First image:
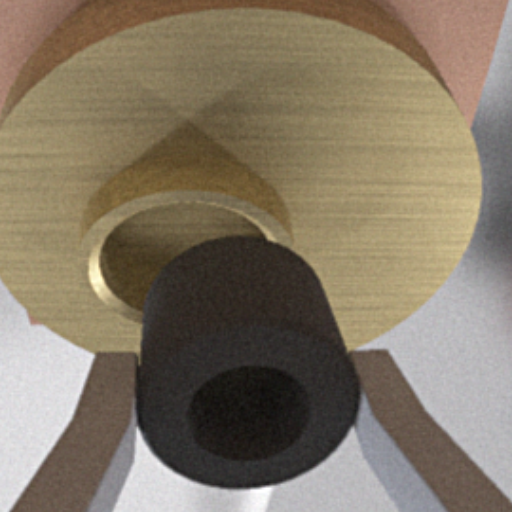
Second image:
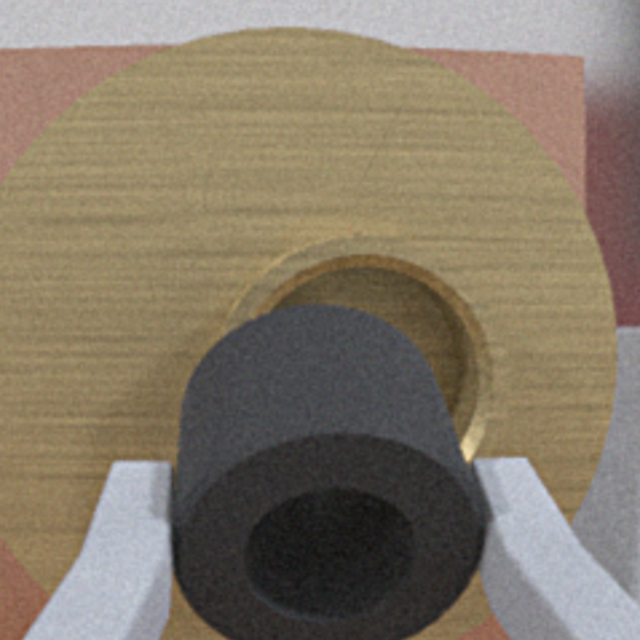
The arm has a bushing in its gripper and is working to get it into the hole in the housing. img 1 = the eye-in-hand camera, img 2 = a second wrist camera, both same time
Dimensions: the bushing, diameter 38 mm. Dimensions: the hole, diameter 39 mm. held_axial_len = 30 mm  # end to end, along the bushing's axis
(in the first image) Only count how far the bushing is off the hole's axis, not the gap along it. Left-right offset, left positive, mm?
-10.0 mm
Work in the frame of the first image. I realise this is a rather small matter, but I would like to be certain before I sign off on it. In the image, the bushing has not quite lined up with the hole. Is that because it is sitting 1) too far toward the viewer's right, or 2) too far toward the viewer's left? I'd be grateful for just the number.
1
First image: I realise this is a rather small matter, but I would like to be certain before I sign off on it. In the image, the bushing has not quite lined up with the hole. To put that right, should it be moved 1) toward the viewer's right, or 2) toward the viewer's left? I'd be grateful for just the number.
2
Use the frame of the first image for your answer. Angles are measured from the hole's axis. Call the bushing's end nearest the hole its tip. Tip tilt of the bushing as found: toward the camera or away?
As found, the tip is tilted 21° away from the camera.
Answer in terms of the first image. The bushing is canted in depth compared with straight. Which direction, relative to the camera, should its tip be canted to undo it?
Toward the camera
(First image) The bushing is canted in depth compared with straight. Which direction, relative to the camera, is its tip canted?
Away from the camera
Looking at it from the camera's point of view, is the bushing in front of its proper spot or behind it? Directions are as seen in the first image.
front
